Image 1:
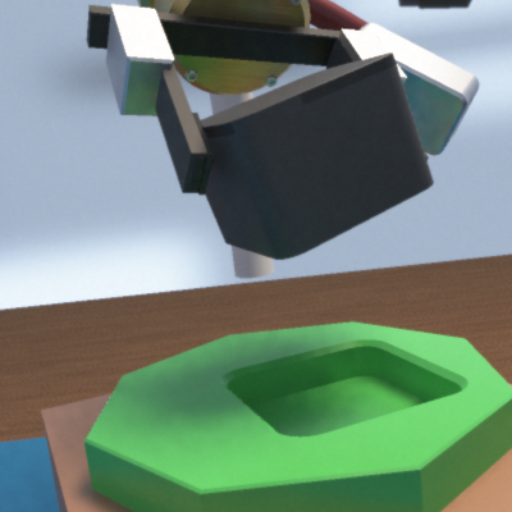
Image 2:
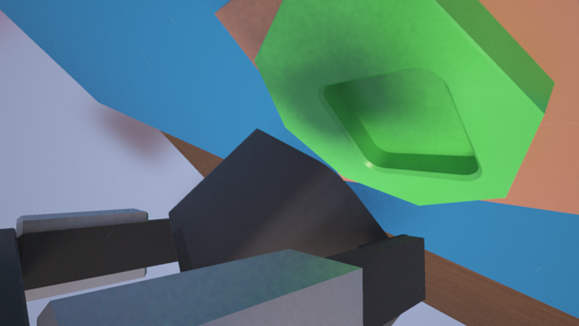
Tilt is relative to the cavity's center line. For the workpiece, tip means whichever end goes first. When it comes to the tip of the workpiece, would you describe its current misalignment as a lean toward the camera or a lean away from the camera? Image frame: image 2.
Toward
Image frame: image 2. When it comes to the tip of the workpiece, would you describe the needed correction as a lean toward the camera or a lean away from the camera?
Away
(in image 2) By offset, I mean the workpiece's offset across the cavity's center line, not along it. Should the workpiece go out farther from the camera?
Yes
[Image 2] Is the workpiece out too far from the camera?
No
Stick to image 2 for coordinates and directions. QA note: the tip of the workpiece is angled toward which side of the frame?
Right
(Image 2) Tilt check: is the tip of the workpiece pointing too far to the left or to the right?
right
